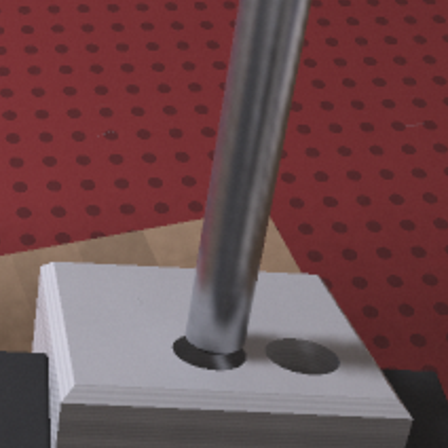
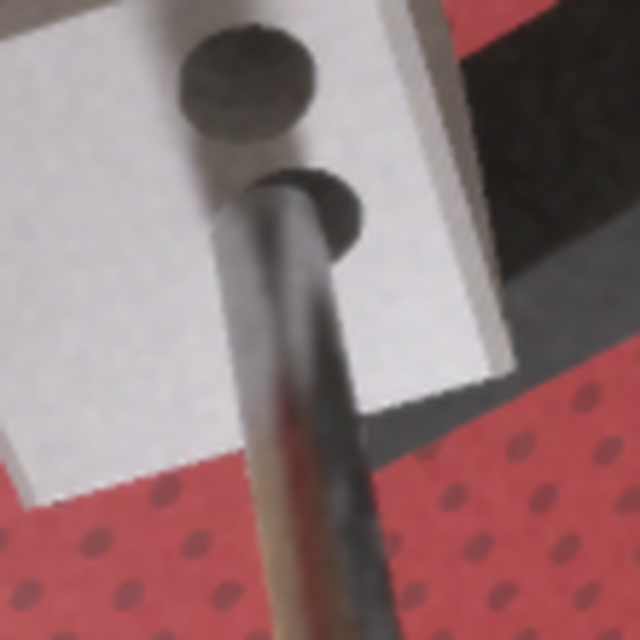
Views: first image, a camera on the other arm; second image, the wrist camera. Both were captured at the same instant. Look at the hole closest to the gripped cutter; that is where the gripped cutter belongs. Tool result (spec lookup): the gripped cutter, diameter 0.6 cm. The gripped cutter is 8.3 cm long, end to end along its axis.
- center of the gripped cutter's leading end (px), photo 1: x=214, y=342
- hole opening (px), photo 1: x=209, y=351
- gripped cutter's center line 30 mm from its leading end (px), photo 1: x=266, y=50
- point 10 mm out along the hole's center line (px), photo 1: x=225, y=261
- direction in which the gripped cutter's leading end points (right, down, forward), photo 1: [-0.04, 0.87, 0.50]
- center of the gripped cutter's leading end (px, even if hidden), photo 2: x=265, y=223
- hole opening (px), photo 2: x=295, y=223
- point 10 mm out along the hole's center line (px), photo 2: x=311, y=344
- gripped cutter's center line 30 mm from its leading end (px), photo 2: x=335, y=620
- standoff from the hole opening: 0.2 mm
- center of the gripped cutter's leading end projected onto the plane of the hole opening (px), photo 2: x=264, y=221
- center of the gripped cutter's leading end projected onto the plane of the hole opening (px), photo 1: x=213, y=344
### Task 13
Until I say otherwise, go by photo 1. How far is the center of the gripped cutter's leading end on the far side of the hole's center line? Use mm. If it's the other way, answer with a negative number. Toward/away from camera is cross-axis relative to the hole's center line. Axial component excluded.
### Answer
+1.7
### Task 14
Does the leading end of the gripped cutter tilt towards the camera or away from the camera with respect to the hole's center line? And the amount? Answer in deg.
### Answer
away, 2°
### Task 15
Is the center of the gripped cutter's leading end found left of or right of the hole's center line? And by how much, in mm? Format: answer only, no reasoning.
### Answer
right, 0.3 mm
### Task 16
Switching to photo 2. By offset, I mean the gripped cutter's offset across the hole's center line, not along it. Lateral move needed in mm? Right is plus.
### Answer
1.6 mm
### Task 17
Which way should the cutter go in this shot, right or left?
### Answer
It should go right.
